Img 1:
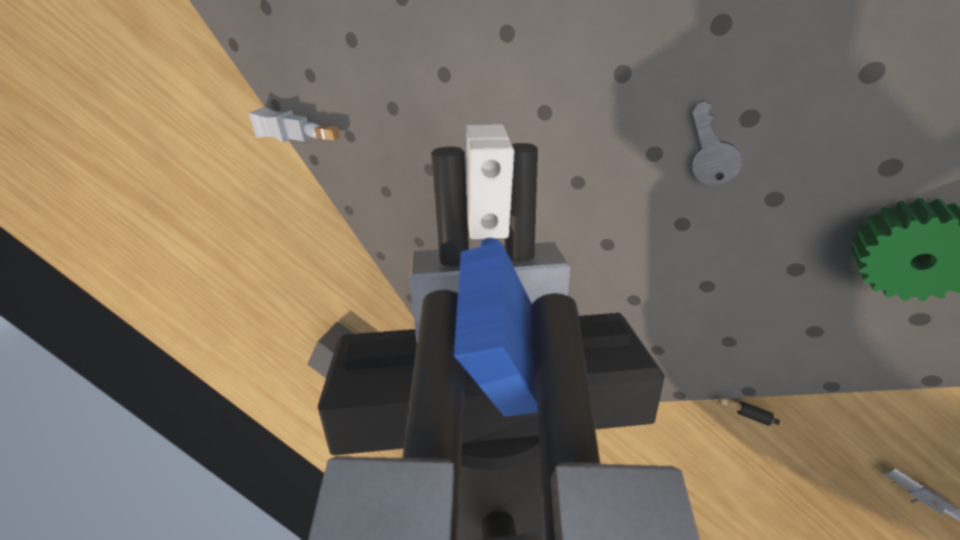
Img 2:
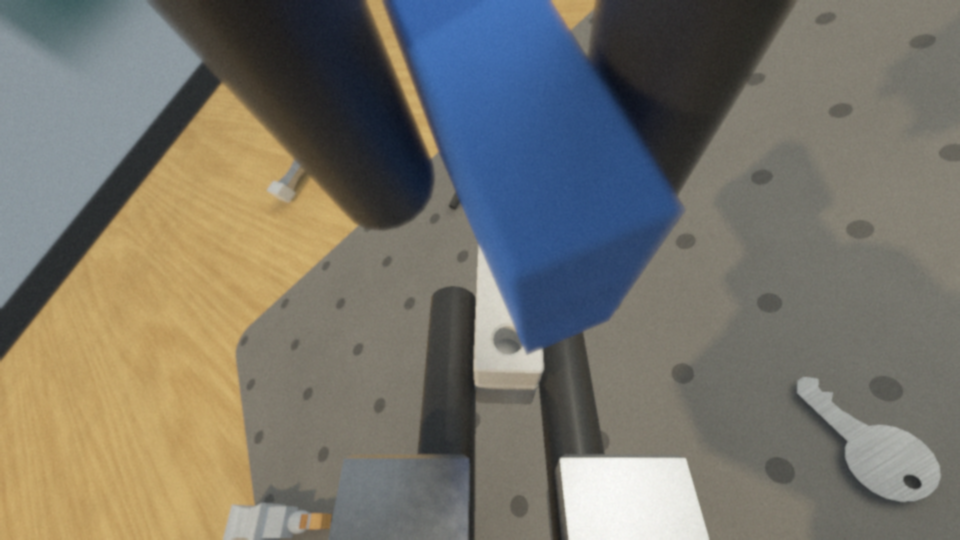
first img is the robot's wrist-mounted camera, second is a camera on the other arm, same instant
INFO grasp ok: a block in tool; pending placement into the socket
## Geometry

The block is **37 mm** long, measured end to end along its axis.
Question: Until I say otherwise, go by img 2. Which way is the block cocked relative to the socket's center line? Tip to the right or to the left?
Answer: Right
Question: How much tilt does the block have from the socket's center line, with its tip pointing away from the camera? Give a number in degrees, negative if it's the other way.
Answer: 13.7
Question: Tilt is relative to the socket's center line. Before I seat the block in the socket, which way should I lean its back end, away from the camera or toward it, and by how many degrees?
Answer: Away from the camera, by 13.7 degrees.
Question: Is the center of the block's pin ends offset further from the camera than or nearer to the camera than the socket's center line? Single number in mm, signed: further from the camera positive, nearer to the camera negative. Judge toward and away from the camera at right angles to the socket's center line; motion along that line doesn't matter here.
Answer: -7
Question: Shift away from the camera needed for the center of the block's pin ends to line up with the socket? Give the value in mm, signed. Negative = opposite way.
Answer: 7
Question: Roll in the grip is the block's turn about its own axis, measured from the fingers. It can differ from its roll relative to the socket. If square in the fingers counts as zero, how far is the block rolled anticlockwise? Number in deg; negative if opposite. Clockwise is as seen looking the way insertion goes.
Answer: 22.6
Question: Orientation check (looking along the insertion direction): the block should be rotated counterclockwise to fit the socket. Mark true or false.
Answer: False
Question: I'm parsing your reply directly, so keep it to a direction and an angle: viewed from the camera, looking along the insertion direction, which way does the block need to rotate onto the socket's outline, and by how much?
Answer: clockwise 22.6°
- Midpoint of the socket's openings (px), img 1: (490, 196)
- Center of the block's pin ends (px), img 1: (501, 264)
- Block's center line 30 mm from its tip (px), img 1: (503, 361)
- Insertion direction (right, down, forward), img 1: [-0.10, -0.59, 0.80]
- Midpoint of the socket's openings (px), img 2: (508, 297)
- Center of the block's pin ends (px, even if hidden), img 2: (517, 247)
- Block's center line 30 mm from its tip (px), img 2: (500, 110)
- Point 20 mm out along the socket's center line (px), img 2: (514, 240)
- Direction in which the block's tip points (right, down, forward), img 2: [0.12, 0.32, 0.94]
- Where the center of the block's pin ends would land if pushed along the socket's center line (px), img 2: (508, 327)
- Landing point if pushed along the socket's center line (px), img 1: (490, 215)
